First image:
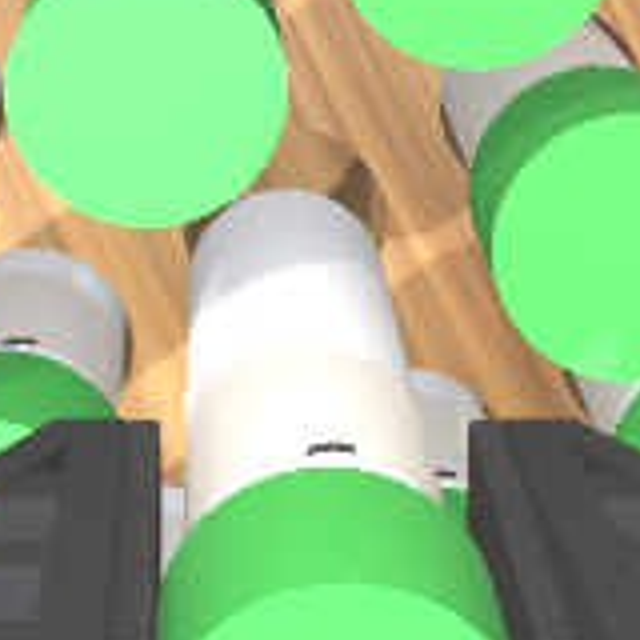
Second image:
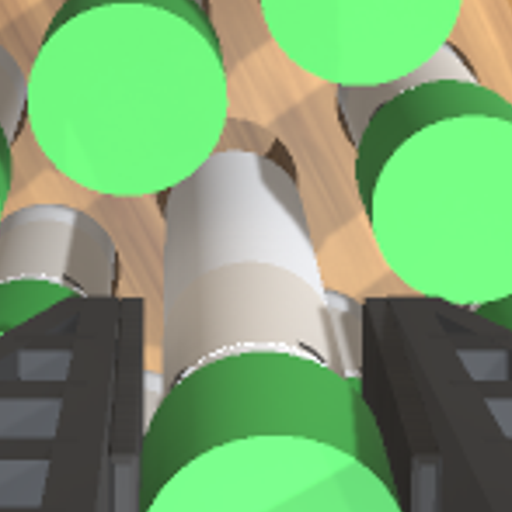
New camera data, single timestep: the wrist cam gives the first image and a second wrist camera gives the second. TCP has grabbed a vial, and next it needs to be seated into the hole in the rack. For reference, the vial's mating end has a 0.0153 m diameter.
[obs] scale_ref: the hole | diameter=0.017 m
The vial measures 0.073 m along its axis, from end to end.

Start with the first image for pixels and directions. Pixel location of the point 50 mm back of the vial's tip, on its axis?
(318, 552)
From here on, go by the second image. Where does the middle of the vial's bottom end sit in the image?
(233, 214)
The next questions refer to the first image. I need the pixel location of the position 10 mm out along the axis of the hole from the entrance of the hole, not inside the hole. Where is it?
(289, 260)
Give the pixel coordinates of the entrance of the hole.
(284, 224)
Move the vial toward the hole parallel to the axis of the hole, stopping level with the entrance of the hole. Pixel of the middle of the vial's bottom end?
(280, 233)
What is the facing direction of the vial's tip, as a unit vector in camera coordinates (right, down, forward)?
[0.00, -0.19, 0.98]
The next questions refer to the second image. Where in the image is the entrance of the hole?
(226, 186)
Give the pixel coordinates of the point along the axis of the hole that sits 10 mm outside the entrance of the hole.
(229, 213)
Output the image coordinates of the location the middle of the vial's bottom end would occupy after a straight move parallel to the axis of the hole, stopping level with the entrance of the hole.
(230, 180)
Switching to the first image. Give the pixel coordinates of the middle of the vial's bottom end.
(285, 279)
